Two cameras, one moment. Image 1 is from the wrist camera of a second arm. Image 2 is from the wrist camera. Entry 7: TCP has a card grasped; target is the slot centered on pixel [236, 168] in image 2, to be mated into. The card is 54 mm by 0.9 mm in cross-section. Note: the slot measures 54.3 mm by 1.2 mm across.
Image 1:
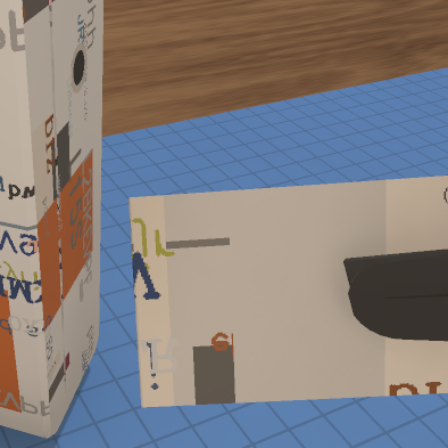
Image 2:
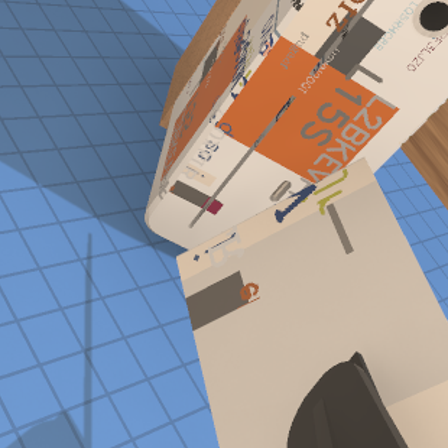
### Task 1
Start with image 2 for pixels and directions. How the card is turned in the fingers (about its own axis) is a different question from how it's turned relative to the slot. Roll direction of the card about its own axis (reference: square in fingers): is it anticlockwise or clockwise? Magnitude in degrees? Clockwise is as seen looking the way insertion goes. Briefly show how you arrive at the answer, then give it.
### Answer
Across its leading end, its midline runs from (181, 254) to (359, 159)
Square in the fingers, that would run from (213, 272) to (330, 134)
So it's rolled about 29° clockwise
Answer: 29° clockwise
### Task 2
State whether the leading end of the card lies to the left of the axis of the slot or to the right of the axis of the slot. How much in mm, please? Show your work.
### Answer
Leading end at (267, 208), slot at (236, 168)
Gap along the axis ≈ 16.9 mm
Pushed straight in, it lands at (271, 166)
Its miss has a component of 34.2 px to the right
Scale that way ≈ 3.73 px/mm
Offset = 34.2 / 3.73 = 9.2 mm
Answer: 9.2 mm right
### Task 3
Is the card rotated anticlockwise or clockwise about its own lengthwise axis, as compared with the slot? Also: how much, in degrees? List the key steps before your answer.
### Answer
Across its leading end, its midline runs from (181, 254) to (359, 159)
Matched to the slot, that would run from (217, 273) to (326, 133)
So it's rolled about 31° clockwise
Answer: 31° clockwise
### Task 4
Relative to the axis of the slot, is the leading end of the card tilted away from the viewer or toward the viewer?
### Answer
toward
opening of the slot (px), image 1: (63, 325)
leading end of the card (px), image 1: (135, 305)
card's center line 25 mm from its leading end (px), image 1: (234, 299)
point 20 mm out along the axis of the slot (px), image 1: (137, 343)
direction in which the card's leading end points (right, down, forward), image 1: [-1.00, 0.06, 0.07]
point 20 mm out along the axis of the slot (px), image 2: (229, 218)
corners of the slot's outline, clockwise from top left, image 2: (289, 98), (293, 100), (192, 226), (189, 224)
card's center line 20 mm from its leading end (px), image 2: (288, 268)
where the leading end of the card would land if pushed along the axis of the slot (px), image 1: (72, 290)
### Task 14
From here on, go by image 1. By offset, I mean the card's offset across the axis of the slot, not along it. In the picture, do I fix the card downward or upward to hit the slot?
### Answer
Fix it downward in the picture.
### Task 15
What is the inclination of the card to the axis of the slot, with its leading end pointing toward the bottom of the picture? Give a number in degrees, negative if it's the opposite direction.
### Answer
16
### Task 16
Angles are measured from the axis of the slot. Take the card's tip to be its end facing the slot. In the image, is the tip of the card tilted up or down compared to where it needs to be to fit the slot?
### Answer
down
